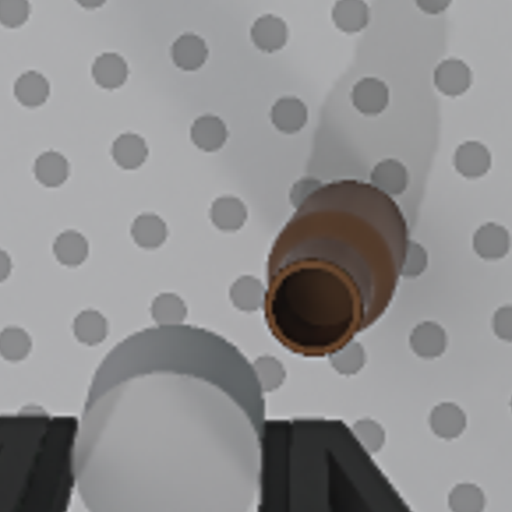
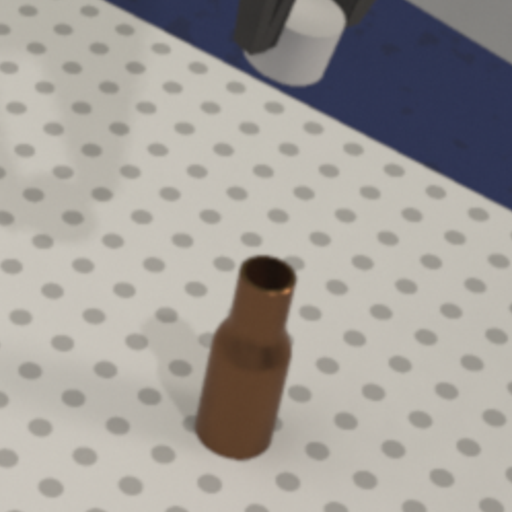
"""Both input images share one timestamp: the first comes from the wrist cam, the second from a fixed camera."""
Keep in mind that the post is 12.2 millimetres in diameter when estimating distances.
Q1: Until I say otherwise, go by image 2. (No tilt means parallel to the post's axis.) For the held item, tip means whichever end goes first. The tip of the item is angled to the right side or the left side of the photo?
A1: It is angled to the left side.

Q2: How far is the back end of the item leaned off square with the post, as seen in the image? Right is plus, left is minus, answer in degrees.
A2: 10°

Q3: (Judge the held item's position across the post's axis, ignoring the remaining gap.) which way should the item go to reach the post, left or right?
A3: right

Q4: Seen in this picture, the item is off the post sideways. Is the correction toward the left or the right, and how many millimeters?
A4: Toward the right, 6.2 mm

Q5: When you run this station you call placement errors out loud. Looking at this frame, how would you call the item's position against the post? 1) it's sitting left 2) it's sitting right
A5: 1

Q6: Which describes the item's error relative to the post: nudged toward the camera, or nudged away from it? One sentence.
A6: It's nudged toward the camera.

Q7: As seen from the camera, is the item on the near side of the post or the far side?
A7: near
